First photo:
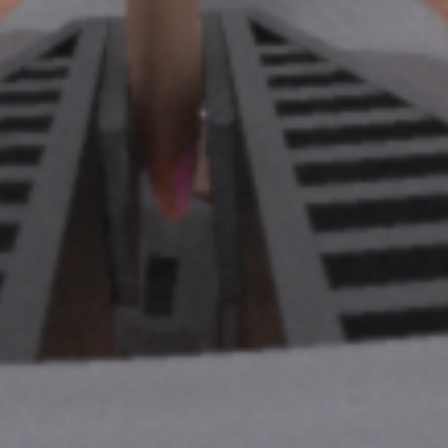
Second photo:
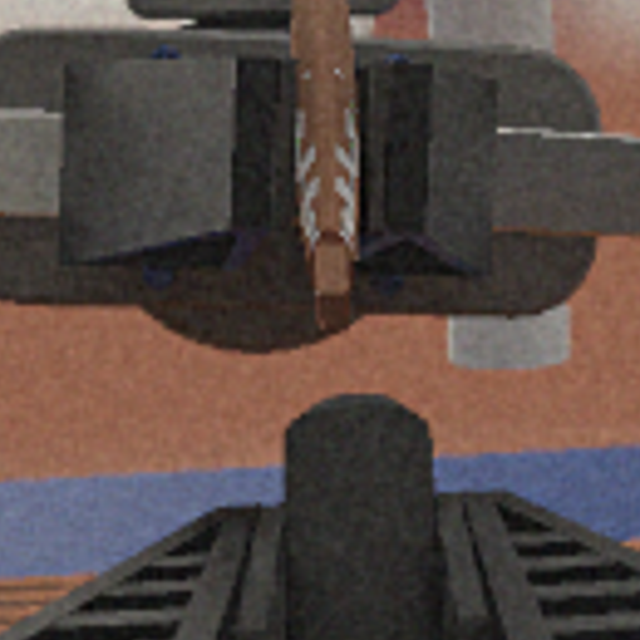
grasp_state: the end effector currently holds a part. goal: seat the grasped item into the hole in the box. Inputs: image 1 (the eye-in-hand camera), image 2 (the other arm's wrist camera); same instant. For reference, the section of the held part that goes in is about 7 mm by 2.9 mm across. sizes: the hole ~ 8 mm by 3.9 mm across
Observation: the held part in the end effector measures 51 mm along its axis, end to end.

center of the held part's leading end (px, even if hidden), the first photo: (178, 193)
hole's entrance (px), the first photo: (158, 286)
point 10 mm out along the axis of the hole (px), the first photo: (153, 244)
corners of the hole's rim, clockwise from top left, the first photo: (146, 254), (179, 257), (171, 318), (137, 315)
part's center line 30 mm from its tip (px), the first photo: (166, 55)
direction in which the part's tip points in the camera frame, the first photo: [0.02, 0.59, 0.81]
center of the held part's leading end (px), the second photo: (333, 312)
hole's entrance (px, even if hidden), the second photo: (366, 459)
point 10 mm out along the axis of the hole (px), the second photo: (361, 360)
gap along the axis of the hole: 12 mm
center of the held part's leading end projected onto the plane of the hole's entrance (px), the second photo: (337, 429)
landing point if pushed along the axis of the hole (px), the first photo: (182, 244)
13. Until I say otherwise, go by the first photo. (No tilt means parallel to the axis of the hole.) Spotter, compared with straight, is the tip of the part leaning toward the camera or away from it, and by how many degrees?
Away from the camera, 6°
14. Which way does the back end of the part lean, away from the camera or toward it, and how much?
Toward the camera, 6 degrees.
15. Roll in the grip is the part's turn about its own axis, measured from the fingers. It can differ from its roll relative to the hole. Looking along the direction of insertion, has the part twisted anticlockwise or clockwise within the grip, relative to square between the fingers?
clockwise
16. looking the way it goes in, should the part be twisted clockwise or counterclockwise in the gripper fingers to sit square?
counterclockwise
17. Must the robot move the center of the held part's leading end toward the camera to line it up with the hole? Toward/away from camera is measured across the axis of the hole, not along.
yes
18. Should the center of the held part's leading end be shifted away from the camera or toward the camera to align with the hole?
toward
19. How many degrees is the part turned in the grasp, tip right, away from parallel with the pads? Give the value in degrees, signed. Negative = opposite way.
0
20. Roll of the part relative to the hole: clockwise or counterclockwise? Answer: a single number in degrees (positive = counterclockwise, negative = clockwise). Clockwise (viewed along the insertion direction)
+2
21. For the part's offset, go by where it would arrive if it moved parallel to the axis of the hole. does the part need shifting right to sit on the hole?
no
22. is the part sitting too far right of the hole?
yes
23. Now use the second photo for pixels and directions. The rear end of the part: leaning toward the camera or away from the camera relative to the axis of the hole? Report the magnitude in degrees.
away, 6°
